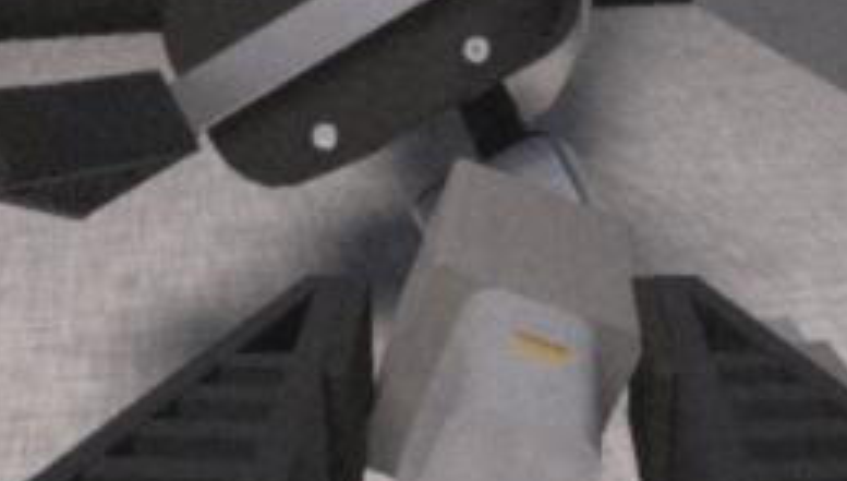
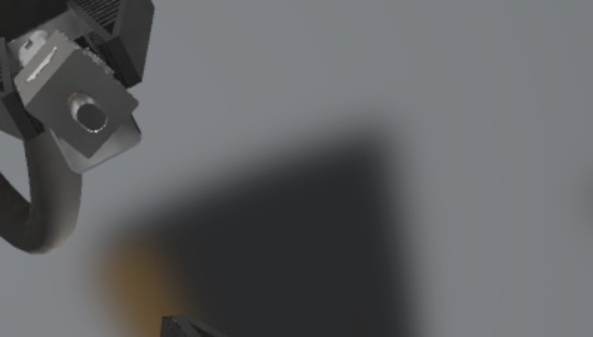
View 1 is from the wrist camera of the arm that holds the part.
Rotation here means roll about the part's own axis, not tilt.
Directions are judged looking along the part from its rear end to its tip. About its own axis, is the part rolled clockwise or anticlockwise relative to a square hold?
clockwise
